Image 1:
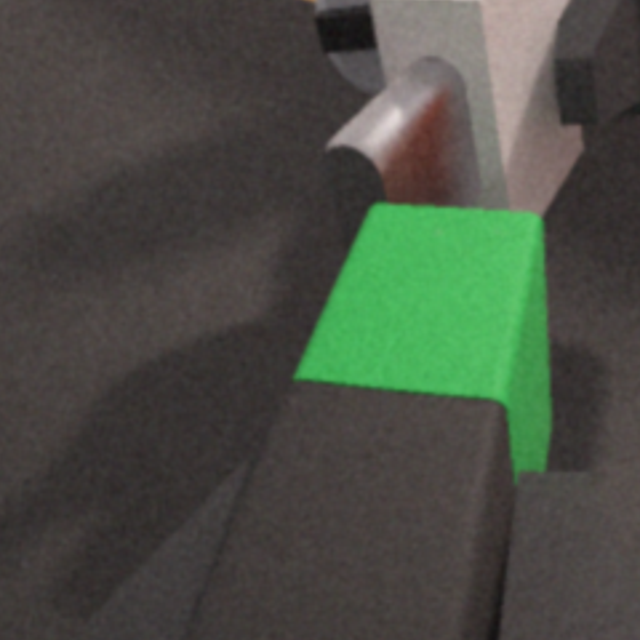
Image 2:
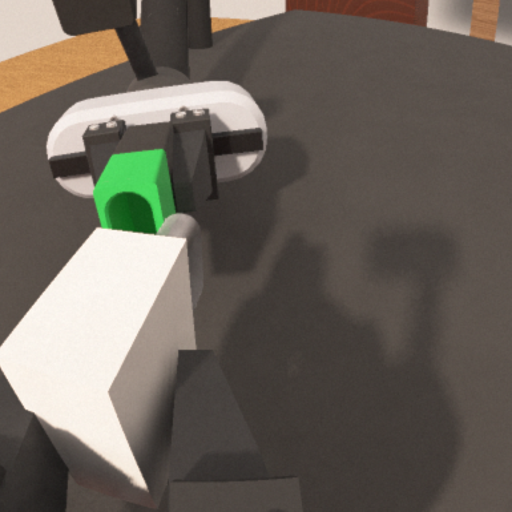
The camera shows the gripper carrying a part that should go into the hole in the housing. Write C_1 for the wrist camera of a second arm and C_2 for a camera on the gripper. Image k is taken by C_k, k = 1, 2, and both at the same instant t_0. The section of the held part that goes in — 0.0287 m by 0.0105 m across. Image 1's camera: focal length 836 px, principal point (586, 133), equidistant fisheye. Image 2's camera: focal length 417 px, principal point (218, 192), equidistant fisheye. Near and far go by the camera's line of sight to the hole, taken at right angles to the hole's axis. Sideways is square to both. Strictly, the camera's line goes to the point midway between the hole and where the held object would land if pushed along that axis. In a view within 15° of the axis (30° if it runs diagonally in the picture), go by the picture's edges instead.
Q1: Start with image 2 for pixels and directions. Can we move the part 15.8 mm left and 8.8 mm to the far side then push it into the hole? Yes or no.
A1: No. Swing the part's tail end 13 deg right and 4 deg to the near side, pivoting on its tip. Roll it 4 deg counterclockwise, as seen from its tail end. Then make that move, and slide it straight in.

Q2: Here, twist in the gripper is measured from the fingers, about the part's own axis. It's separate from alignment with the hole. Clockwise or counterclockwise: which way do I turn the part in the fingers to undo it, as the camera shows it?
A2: clockwise

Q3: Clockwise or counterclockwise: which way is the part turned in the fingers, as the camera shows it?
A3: counterclockwise
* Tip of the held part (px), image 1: (365, 225)
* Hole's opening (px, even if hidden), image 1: (467, 329)
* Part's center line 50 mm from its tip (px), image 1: (501, 70)
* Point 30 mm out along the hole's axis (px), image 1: (503, 194)
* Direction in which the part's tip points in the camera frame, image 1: [-0.31, 0.50, -0.81]
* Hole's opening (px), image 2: (135, 238)
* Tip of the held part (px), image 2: (185, 254)
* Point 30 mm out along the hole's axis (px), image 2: (119, 300)
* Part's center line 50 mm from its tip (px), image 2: (114, 397)
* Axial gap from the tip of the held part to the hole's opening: 16.0 mm
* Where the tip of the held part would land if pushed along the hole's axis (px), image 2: (187, 225)
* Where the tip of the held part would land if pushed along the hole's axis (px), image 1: (332, 299)

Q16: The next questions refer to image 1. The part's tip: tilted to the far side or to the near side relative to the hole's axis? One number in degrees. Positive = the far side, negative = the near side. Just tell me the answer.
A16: 6

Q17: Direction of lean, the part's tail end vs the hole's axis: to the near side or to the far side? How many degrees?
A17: Near side, 6 deg
